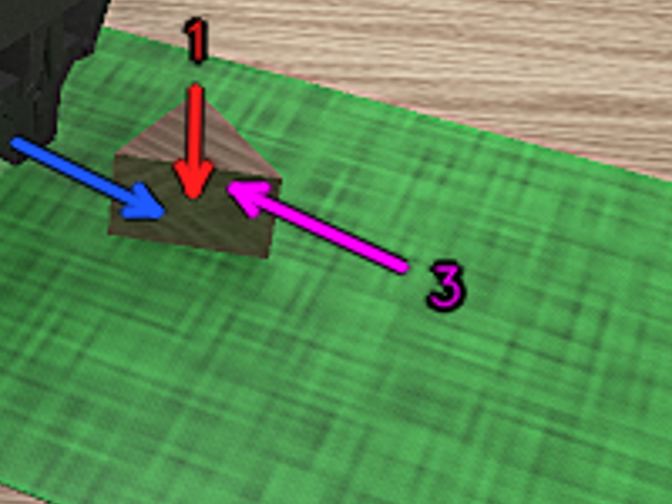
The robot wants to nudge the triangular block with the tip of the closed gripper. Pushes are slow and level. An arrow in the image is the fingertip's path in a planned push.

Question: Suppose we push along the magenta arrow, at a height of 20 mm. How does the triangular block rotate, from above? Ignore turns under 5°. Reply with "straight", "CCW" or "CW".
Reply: straight
